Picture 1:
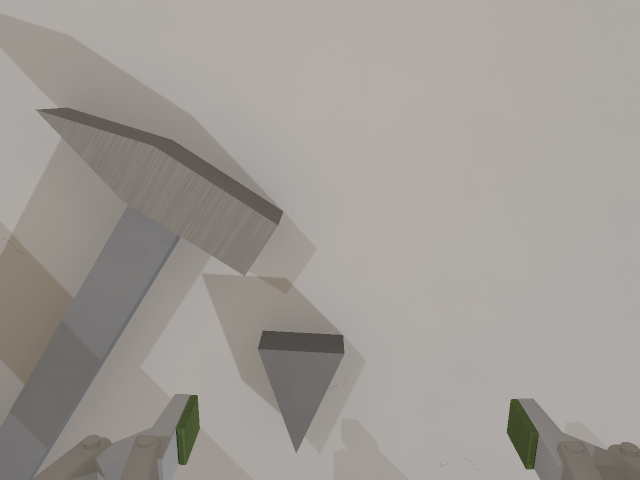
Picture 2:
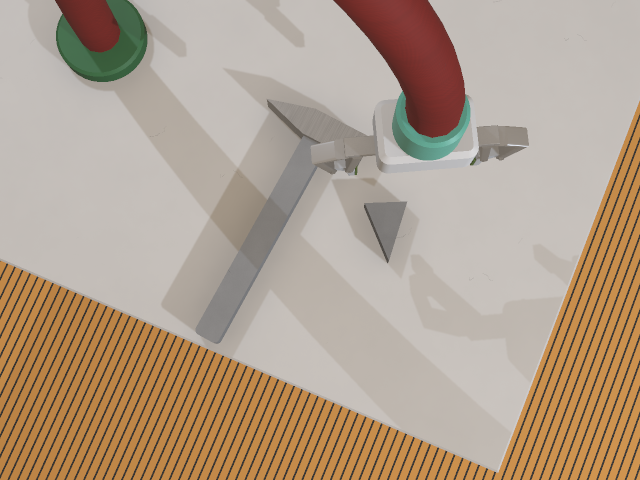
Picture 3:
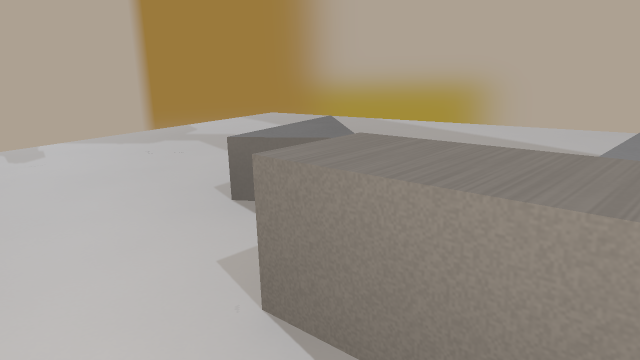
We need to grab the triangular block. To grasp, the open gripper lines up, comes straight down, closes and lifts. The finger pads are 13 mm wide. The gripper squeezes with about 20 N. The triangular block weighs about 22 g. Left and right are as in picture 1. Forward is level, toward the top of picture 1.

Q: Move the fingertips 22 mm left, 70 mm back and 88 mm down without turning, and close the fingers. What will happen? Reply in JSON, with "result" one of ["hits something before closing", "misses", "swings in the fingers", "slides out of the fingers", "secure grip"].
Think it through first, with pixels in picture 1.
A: Open fingertips: (204, 429) and (397, 432)
Their height above the table: 10 mm
Way in: clear.
The fingers overlap it by 11 mm from their tips.
Width at the pads: 8 mm
Once gripped, the pads press on it about 20° from head-on.
Weight: about 22 g
Center of mass: (300, 376), 32 mm horizontally from the middle of where it's gripped
The pads can hold that.
Answer: {"result": "secure grip"}

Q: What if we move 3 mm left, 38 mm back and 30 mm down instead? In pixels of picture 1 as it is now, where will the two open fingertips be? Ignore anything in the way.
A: (214, 449) and (465, 452)

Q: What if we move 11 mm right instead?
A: (233, 411) and (542, 415)

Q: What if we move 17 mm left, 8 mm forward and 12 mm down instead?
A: (157, 372) and (450, 376)

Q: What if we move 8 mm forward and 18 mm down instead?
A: (209, 363) and (493, 366)
